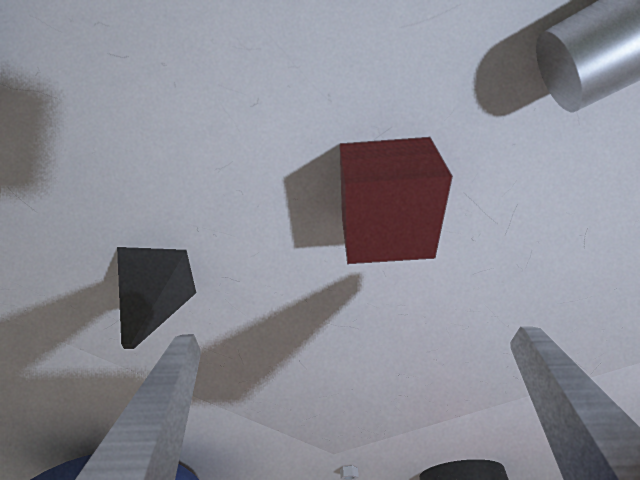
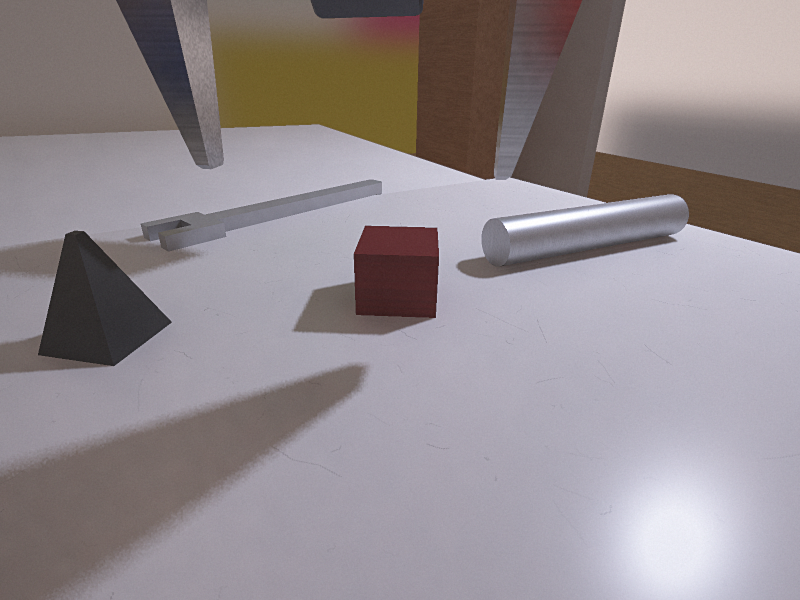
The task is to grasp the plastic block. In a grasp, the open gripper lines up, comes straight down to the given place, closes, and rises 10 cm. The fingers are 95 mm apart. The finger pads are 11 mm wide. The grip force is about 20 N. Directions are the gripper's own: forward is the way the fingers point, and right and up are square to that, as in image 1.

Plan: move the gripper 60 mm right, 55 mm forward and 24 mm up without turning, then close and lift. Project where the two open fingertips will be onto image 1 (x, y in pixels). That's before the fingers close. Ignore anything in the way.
[381, 172] and [634, 168]

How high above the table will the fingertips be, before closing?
1 mm

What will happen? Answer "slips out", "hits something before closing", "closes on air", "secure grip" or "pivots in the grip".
hits something before closing

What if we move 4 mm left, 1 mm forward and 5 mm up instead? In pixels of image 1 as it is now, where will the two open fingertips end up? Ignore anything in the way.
[182, 328] and [507, 321]
